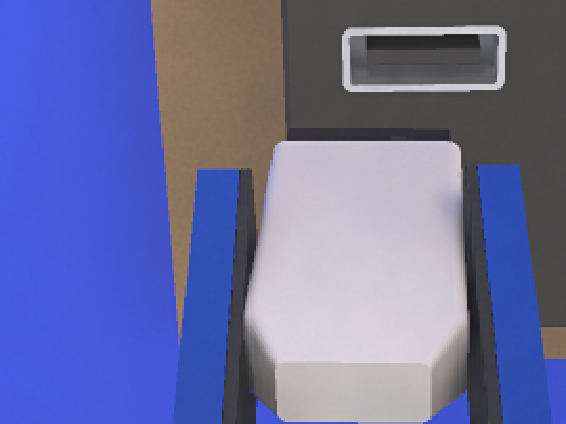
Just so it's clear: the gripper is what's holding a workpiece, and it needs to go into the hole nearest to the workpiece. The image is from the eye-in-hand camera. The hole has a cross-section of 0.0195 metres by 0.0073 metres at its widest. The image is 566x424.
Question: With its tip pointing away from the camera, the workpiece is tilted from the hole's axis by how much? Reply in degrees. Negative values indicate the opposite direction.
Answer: 1
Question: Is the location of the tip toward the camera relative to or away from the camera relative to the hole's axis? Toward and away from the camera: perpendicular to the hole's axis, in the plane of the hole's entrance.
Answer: away
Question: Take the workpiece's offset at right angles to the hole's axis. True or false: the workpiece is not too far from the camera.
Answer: False
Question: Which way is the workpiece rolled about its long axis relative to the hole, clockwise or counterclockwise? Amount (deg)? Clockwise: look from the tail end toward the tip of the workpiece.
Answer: 0 degrees
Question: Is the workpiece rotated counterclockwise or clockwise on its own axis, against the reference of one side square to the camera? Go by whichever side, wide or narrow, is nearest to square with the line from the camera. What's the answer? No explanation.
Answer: counterclockwise
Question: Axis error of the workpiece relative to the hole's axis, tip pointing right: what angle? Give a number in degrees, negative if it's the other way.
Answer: 3
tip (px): (369, 152)
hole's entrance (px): (423, 59)
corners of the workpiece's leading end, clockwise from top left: (288, 126), (449, 127), (448, 177), (290, 176)
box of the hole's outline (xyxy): [349, 33, 498, 85]
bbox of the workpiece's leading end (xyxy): [288, 126, 449, 177]
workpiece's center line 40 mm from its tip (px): (356, 346)
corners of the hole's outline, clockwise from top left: (349, 35), (498, 33), (497, 83), (350, 85)
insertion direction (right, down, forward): [-0.02, -0.49, 0.87]
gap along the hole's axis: 0.0231 m
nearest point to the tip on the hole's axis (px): (432, 141)
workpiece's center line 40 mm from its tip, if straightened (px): (374, 349)
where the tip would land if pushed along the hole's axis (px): (366, 69)
